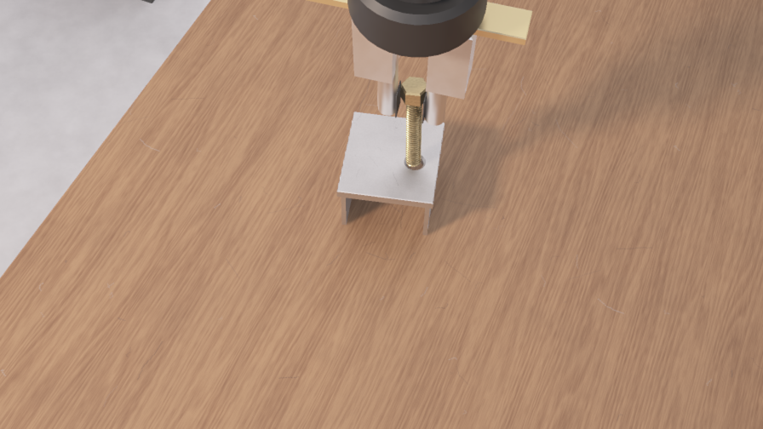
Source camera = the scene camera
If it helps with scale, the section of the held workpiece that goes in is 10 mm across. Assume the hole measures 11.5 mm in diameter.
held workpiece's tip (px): [413, 161]
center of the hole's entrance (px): [414, 161]
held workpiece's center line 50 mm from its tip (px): [414, 107]
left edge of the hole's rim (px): [406, 161]
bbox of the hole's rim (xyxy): [406, 155, 423, 168]
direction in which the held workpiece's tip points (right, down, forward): [0.01, 0.63, 0.78]
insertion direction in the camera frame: [-0.02, 0.58, 0.81]
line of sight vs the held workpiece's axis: 42°
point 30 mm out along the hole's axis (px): [417, 132]
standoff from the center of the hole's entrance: 2 mm
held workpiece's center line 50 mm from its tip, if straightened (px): [416, 110]
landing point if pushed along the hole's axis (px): [413, 163]
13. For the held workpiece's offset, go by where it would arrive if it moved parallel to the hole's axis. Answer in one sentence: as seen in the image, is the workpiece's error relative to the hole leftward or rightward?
Its error is leftward.
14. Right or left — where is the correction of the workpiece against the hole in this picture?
Right
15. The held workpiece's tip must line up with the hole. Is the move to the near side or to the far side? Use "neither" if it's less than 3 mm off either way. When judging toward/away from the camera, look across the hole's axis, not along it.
neither
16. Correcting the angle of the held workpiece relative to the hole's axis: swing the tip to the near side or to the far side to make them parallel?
far side
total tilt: 3°
